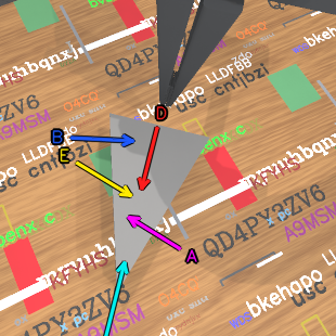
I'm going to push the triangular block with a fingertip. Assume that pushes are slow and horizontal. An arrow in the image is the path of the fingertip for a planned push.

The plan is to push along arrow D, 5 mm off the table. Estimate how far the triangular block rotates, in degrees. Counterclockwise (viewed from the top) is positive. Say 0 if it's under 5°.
0
